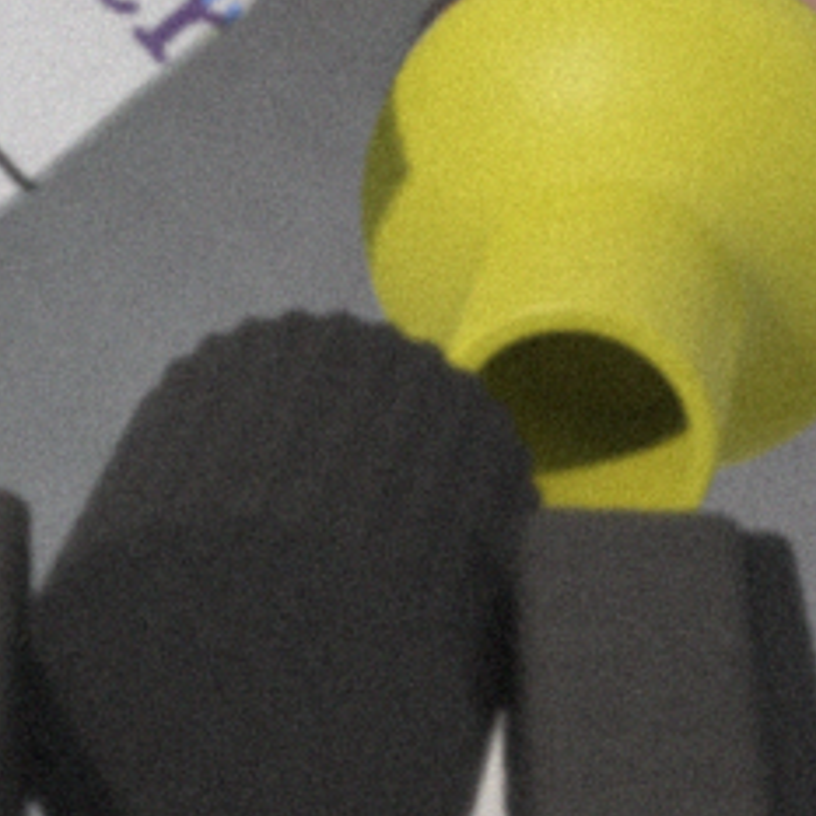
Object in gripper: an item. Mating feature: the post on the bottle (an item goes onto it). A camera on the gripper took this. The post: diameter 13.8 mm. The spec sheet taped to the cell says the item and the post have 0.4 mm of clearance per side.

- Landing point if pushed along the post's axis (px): x=398, y=336
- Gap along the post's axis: 18.2 mm
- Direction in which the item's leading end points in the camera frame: [0.23, -0.30, 0.93]
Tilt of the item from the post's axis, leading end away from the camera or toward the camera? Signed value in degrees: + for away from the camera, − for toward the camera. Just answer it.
0
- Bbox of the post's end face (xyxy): [431, 304, 718, 567]
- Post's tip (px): x=573, y=437
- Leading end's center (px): x=329, y=508
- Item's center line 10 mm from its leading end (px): x=284, y=620
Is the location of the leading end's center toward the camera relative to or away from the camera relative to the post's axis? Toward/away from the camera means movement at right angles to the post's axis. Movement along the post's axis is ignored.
Toward
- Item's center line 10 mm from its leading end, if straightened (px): x=284, y=620
